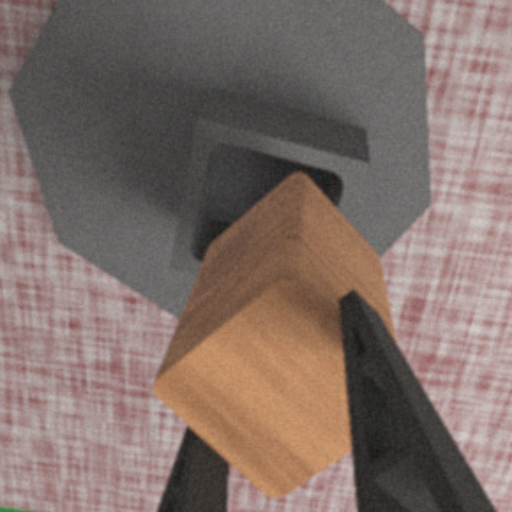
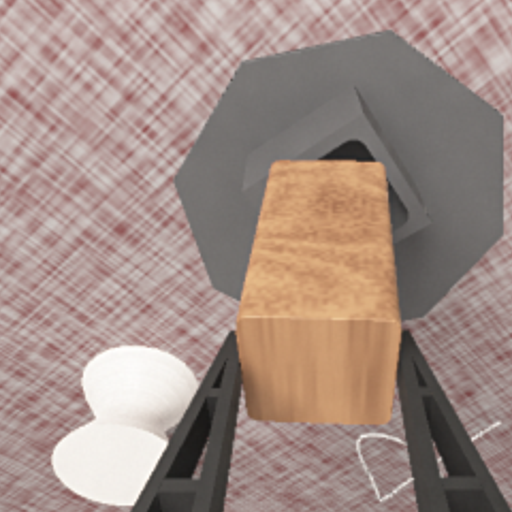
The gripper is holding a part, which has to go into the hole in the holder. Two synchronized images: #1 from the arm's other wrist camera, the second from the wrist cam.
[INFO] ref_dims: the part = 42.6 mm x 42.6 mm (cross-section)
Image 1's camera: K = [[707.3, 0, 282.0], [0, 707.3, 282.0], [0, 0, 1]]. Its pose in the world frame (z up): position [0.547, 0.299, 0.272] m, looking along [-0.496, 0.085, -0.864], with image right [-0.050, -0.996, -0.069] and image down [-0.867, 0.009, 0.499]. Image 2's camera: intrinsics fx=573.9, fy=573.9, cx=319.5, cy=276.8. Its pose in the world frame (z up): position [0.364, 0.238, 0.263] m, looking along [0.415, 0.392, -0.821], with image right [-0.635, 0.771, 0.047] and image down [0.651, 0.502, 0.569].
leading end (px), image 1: (293, 256)
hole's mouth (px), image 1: (264, 218)
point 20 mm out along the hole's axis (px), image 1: (259, 244)
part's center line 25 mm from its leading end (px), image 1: (290, 286)
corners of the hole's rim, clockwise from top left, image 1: (212, 139), (348, 175), (311, 290), (187, 258)
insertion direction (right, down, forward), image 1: [0.07, -0.50, 0.86]
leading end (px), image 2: (327, 210)
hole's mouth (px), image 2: (339, 207)
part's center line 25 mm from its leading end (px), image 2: (325, 248)
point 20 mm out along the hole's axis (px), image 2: (343, 230)
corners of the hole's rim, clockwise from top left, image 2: (262, 194), (358, 133), (413, 219), (323, 271)
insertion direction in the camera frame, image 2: [-0.05, -0.57, 0.82]
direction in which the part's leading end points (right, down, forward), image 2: [0.04, -0.62, 0.78]
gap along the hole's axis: 21.5 mm
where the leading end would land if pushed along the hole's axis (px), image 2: (324, 186)
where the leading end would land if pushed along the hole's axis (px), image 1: (297, 228)

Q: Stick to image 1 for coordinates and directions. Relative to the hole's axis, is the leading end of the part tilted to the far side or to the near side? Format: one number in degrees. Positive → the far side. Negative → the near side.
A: 6

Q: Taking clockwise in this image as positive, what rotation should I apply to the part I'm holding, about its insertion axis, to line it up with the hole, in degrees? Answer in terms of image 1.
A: -33°

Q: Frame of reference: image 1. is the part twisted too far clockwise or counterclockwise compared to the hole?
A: clockwise

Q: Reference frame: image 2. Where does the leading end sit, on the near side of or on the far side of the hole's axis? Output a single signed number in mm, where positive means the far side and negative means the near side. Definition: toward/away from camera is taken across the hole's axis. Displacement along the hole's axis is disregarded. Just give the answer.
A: -11.1

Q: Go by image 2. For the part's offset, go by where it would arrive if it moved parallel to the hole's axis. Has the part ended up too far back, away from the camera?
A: No
